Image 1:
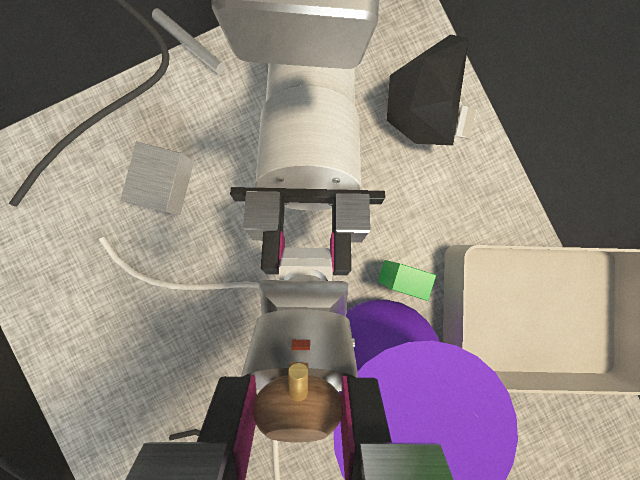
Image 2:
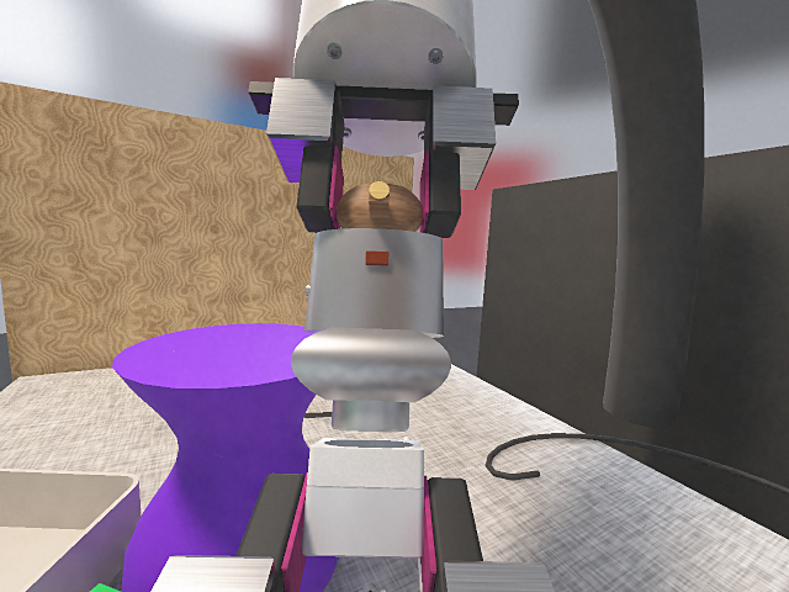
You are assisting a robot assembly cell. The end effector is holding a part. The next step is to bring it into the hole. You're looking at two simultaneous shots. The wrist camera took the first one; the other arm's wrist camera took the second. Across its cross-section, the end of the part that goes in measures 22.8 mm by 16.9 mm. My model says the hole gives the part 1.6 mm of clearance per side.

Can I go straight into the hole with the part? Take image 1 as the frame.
Yes. It's lined up and straight, so push it straight in.
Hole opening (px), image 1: (305, 284)
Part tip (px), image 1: (305, 287)
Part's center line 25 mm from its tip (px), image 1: (303, 316)
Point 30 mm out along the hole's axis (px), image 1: (303, 319)
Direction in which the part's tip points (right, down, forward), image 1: [-0.01, -0.41, 0.91]
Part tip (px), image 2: (370, 429)
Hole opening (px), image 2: (369, 443)
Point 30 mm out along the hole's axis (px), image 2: (373, 340)
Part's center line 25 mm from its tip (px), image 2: (374, 343)
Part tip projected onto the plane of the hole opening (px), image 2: (369, 443)
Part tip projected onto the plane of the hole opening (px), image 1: (305, 283)

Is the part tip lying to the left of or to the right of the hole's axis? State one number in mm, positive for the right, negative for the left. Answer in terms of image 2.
0.1
